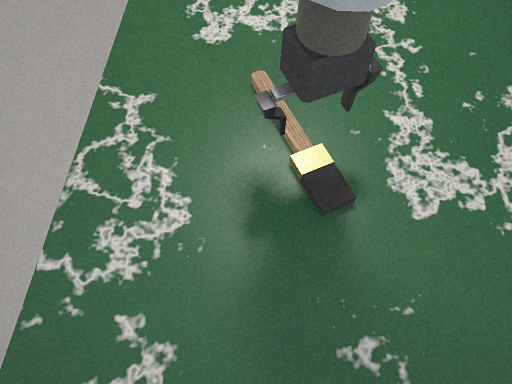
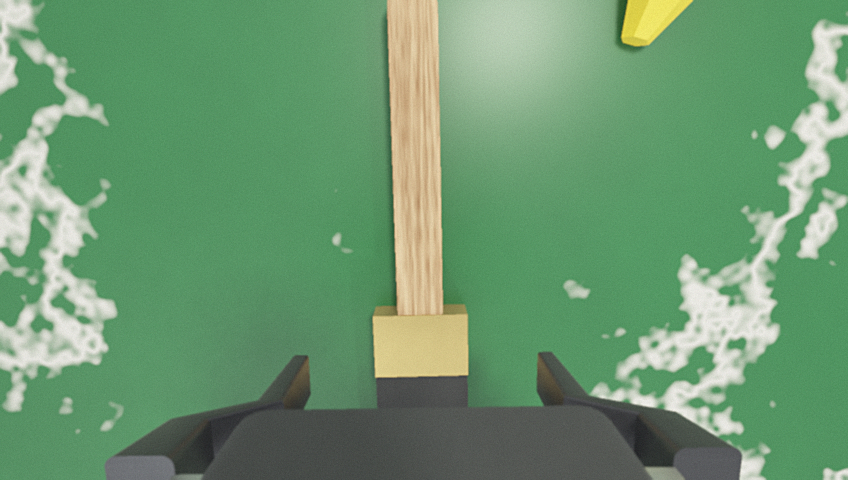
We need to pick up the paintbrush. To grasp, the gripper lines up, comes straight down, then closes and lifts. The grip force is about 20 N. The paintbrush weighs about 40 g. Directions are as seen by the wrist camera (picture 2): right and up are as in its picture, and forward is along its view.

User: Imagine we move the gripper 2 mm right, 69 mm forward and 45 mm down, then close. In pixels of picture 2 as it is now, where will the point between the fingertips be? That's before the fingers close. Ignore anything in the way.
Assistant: (429, 429)

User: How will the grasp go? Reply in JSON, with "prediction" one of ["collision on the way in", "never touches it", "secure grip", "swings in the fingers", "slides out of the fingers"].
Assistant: {"prediction": "secure grip"}

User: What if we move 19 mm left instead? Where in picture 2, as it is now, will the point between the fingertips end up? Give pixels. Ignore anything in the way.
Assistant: (359, 374)

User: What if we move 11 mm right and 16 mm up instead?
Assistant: (461, 319)

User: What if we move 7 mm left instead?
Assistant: (400, 374)

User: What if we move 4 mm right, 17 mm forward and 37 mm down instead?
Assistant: (437, 473)
